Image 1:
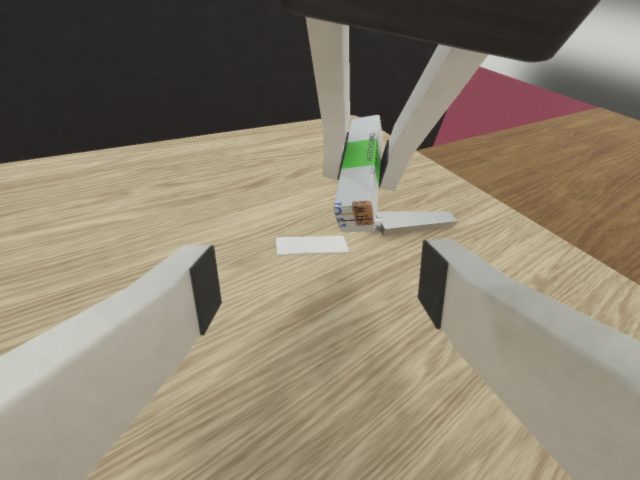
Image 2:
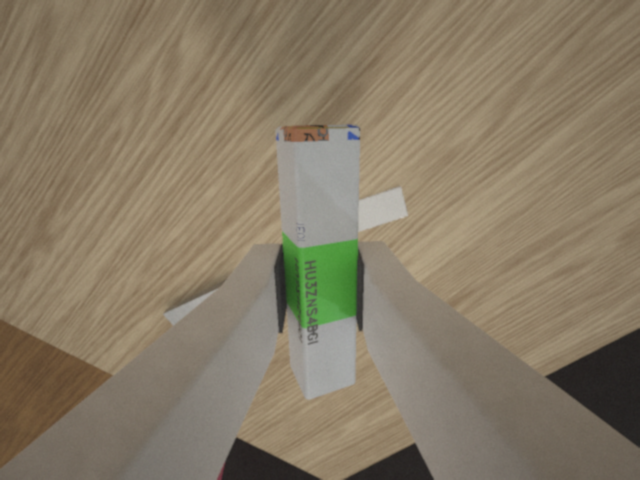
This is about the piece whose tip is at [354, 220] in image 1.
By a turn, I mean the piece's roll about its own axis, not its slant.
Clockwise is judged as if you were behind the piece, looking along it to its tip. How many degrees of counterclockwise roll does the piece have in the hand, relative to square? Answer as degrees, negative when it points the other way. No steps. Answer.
-22
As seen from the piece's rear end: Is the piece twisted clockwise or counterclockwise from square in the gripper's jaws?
Clockwise
